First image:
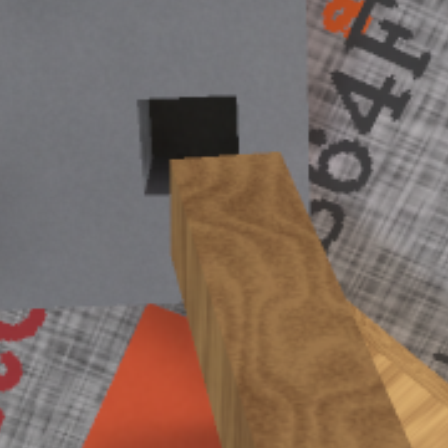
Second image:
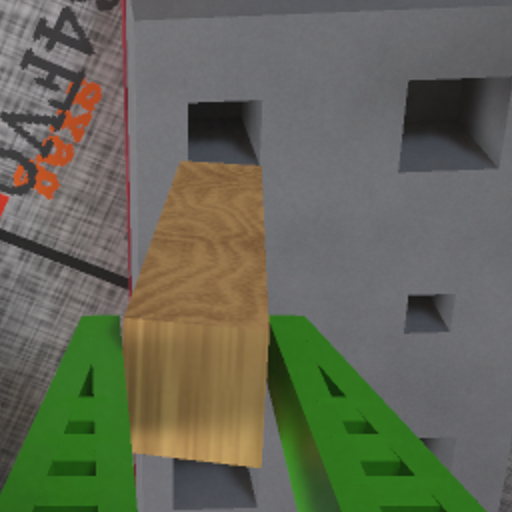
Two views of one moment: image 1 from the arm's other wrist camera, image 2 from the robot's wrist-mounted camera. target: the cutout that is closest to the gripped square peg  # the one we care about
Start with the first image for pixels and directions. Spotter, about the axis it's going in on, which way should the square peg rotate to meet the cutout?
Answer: Counterclockwise

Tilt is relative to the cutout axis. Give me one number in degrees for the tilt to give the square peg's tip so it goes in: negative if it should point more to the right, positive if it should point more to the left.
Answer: -11°

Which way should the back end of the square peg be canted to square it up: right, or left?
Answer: It should be canted left.

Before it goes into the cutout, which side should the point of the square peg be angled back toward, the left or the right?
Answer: It should be angled back toward the right.

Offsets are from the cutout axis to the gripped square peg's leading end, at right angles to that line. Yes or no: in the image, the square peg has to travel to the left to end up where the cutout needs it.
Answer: Yes

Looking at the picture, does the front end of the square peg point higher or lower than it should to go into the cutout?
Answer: higher
